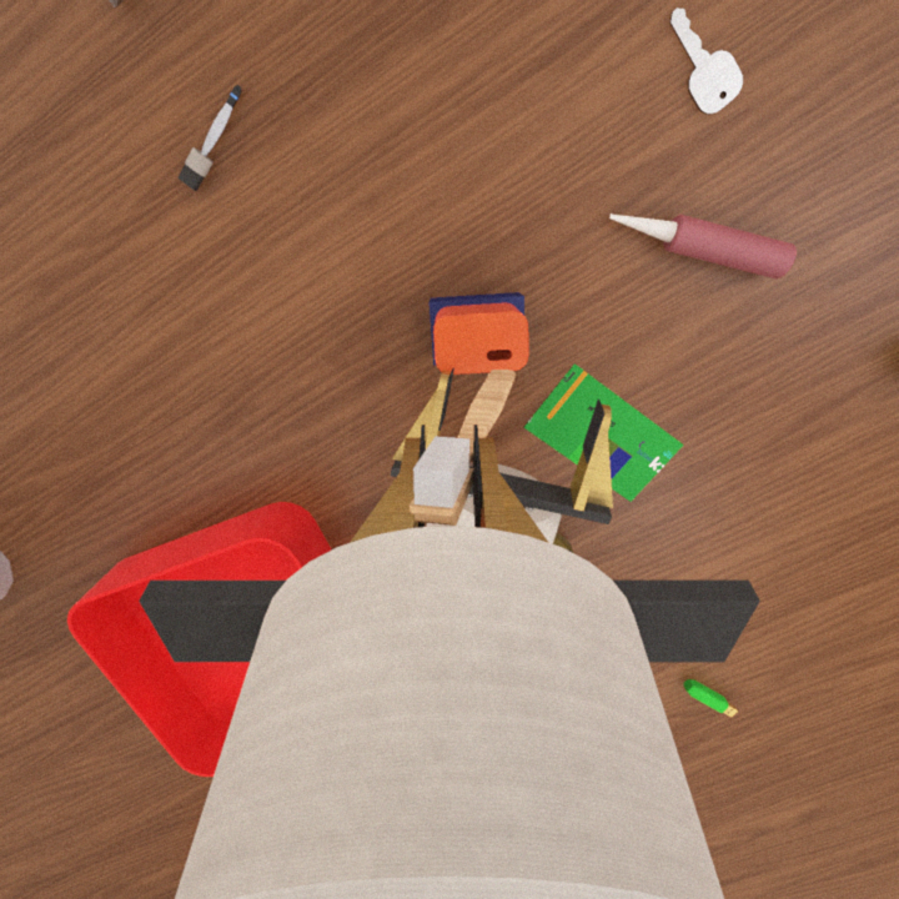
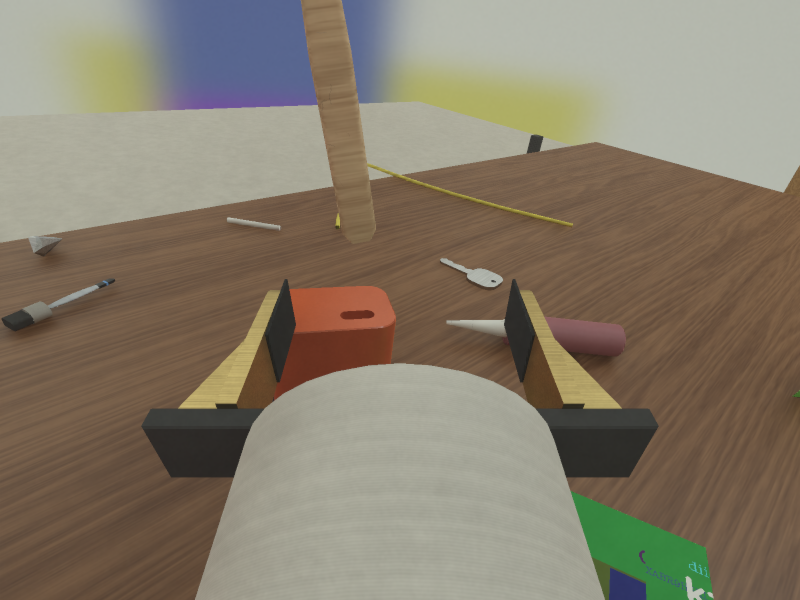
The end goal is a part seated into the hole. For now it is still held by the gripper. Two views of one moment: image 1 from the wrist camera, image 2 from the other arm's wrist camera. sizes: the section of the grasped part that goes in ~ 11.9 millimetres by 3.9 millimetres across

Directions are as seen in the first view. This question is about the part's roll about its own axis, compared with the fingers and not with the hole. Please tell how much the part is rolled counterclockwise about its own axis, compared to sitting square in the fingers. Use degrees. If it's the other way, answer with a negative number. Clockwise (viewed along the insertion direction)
0
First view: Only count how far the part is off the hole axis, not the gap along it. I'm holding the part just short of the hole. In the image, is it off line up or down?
down
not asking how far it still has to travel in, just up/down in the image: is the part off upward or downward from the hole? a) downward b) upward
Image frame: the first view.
a
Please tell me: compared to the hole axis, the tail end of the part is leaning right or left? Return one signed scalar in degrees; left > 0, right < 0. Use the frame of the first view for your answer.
12
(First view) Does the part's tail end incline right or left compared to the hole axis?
left
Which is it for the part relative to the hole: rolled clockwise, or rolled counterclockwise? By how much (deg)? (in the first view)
4 degrees clockwise
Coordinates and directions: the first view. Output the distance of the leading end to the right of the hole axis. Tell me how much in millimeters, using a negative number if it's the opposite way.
-0.6
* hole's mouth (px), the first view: x=499, y=355
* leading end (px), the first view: x=503, y=372
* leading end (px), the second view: x=361, y=241
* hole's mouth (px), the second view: x=357, y=314
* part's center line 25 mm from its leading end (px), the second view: x=349, y=171
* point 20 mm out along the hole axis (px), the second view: x=360, y=270
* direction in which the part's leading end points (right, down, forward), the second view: [0.10, 0.81, 0.58]
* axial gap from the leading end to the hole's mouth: 32.9 mm
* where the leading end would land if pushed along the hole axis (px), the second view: x=356, y=316
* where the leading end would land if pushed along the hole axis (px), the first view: x=498, y=357
